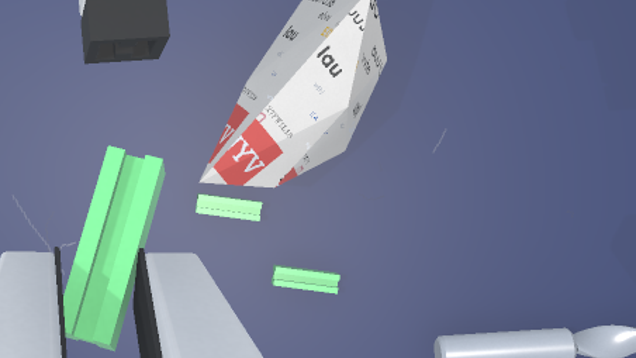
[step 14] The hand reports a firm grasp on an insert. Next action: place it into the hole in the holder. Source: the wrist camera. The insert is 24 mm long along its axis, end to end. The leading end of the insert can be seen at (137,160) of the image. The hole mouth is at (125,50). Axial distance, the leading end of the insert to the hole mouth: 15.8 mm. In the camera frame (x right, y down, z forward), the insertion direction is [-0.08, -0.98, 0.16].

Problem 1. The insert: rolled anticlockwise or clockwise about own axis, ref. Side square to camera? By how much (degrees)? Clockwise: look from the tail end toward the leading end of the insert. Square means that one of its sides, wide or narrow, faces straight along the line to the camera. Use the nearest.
8° anticlockwise
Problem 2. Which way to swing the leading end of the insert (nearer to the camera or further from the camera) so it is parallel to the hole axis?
nearer
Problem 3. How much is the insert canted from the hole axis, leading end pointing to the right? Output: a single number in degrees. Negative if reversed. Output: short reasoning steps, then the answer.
Leading end at (137,160)
20 mm back along its center line: (93,309)
If it were straight, that would be at (152,316)
The difference has a component of 57.1 px to the left
At about 8.01 px/mm, that's 57.1 / 8.01 = 7.1 mm
Its tail end leans asin(7.1 / 20) = 21° that way, so its leading end points to the right
Answer: 21
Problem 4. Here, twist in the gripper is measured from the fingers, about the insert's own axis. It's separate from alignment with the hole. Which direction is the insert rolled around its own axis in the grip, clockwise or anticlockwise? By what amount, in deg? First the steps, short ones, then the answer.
Across its leading end, its midline runs from (110,153) to (164,166)
Square in the fingers, that would run from (110,152) to (163,168)
So it's rolled about 12° anticlockwise
Answer: 12° anticlockwise
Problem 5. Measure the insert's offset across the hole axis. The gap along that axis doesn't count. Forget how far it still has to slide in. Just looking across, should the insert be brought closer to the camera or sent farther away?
farther away
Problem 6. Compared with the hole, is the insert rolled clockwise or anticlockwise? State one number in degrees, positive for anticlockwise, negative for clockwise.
12
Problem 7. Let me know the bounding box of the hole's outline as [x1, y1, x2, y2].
[96, 40, 156, 59]
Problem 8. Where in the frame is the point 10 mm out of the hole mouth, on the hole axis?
(132,122)
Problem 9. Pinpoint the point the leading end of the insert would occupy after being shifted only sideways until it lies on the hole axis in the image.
(136,165)
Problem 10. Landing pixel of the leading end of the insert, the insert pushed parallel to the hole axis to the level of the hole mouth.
(125,41)
